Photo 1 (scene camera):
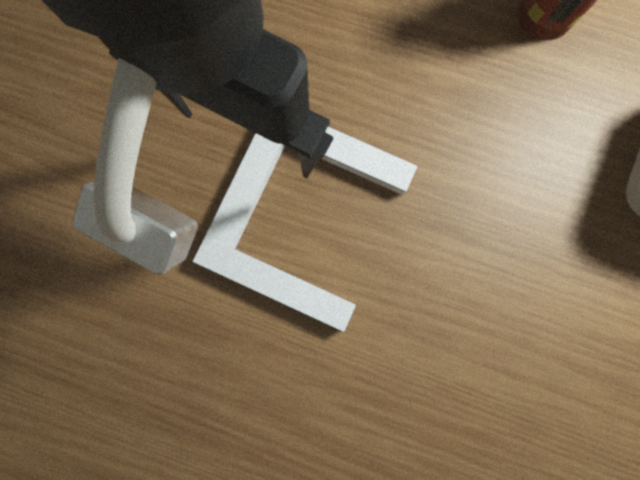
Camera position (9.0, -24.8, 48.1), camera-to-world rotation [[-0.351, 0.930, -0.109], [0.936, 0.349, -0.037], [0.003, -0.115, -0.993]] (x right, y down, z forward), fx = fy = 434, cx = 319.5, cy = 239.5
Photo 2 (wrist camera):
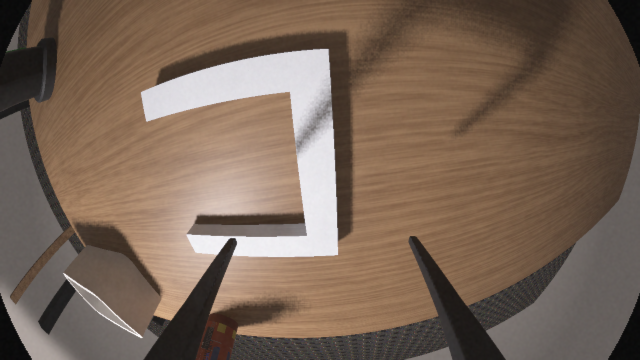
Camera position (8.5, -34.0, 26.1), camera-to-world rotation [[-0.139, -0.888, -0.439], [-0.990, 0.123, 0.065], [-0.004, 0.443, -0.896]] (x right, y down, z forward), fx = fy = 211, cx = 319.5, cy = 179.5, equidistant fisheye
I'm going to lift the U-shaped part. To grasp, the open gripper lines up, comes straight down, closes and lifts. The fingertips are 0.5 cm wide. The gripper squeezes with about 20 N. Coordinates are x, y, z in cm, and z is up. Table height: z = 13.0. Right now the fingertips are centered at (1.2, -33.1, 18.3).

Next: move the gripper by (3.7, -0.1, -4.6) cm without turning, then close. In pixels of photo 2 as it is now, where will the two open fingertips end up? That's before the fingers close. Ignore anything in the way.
(244, 147) and (387, 144)

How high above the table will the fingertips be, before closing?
0.7 cm

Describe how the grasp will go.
It's held firmly, and lifts cleanly.
